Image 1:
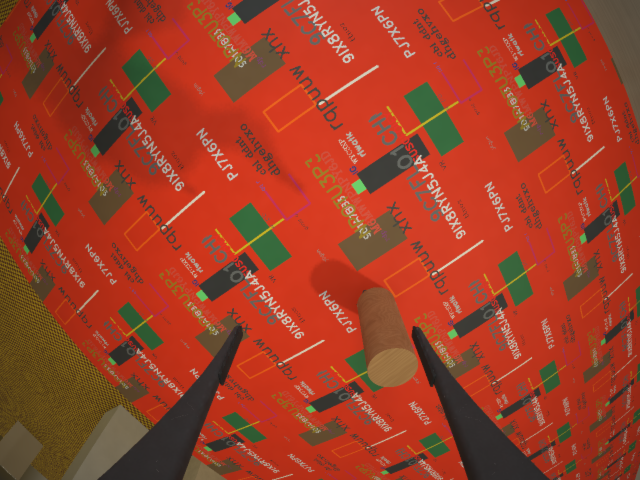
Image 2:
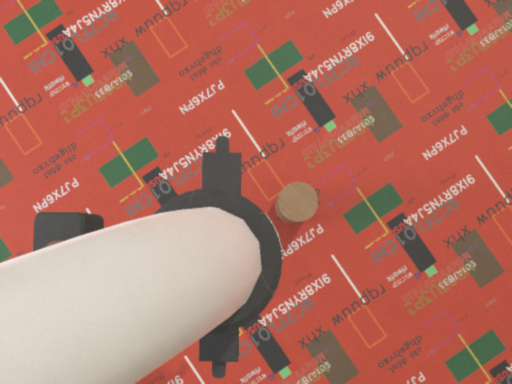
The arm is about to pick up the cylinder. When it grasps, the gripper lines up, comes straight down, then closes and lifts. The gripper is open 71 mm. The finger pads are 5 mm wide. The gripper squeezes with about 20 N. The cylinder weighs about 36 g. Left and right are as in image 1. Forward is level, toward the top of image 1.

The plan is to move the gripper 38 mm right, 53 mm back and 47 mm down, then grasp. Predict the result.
It's held firmly, and lifts cleanly.
